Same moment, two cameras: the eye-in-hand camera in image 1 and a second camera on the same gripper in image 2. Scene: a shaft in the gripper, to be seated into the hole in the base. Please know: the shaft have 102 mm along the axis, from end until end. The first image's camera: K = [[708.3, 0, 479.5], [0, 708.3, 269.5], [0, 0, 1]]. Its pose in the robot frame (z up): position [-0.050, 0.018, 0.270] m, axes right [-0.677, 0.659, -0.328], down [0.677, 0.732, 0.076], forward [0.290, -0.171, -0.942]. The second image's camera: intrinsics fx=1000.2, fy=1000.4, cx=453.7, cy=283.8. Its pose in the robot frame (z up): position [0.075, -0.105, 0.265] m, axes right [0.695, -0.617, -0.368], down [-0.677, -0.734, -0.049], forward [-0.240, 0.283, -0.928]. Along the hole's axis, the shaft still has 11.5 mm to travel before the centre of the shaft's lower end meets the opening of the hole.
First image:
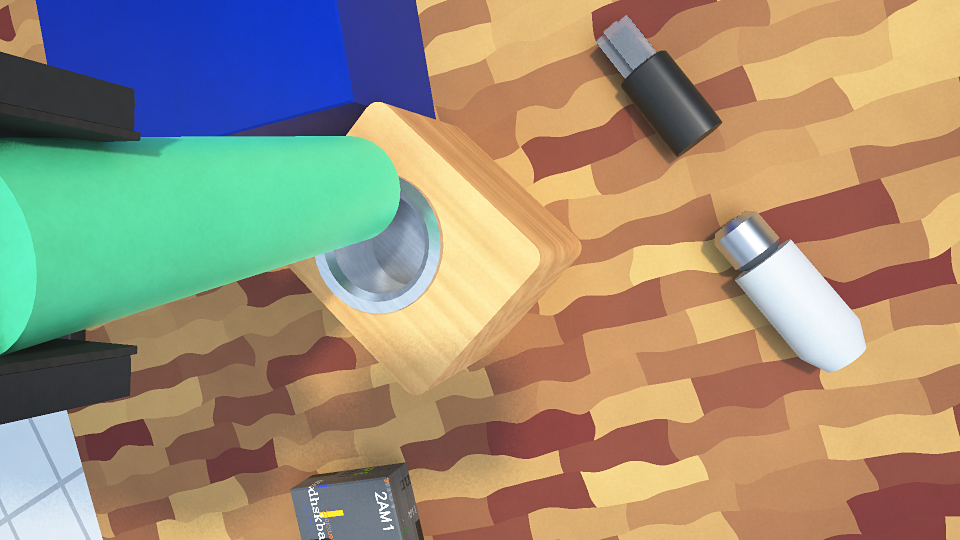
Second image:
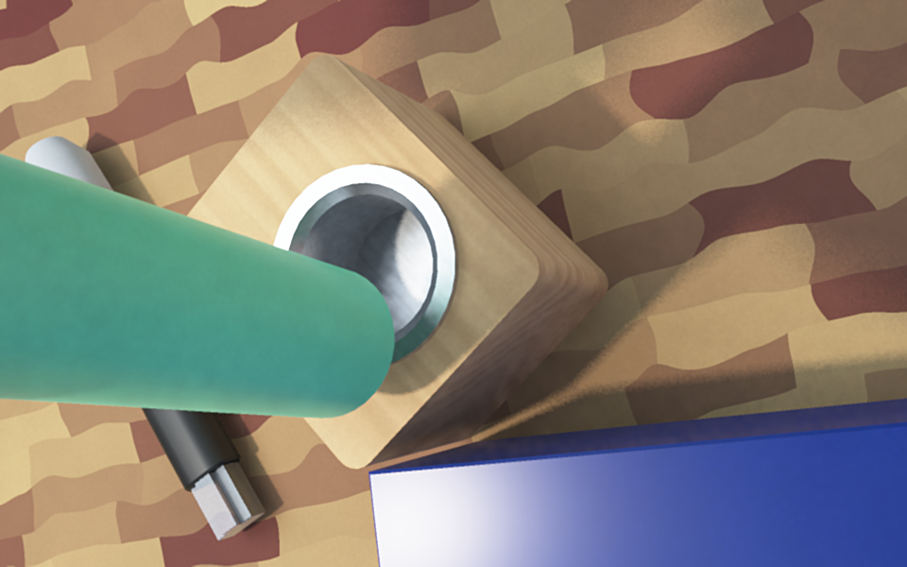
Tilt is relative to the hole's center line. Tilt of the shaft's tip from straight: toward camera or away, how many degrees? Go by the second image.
Toward, 2°
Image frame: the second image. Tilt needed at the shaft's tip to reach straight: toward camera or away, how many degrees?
Away, 2°
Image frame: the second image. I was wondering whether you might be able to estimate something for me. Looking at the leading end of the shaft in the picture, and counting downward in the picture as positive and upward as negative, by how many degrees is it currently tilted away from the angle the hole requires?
+6°
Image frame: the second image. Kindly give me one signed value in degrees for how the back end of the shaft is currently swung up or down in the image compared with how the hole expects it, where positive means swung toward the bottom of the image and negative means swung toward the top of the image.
-6°
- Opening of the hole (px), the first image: (374, 243)
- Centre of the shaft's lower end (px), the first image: (351, 189)
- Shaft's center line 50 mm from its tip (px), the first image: (228, 208)
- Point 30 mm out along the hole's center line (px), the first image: (313, 248)
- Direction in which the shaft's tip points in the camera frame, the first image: [0.29, -0.18, 0.94]
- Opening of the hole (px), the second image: (359, 266)
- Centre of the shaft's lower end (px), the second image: (327, 342)
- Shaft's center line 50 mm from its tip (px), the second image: (129, 303)
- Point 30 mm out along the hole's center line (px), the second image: (273, 254)
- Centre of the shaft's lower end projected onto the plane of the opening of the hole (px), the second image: (357, 342)
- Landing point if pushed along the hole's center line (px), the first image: (373, 190)
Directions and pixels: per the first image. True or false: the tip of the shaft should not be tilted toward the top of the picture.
True
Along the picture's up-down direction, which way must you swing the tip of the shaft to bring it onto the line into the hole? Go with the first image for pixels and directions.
Downward
